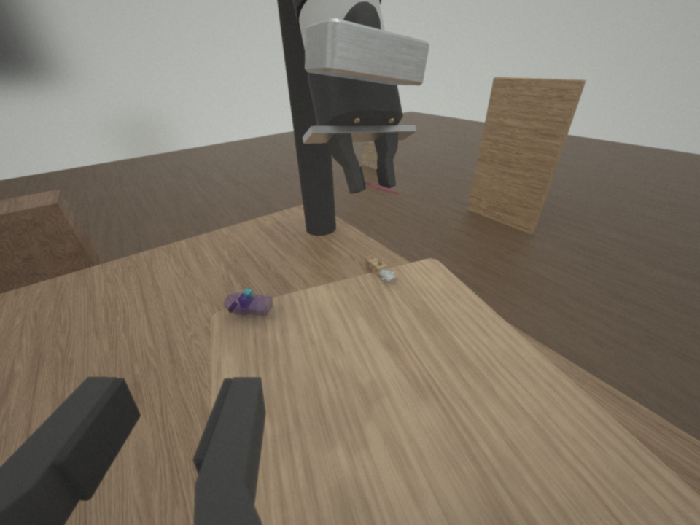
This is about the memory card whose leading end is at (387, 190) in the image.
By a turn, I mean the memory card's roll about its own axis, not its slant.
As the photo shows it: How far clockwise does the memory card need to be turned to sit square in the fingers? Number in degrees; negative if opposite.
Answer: -16

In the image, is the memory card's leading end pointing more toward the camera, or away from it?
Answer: Toward

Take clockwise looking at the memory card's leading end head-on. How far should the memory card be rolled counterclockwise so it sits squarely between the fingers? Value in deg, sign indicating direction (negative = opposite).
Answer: 16

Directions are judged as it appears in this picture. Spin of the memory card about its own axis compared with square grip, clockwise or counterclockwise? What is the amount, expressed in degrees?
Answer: Clockwise, 16°
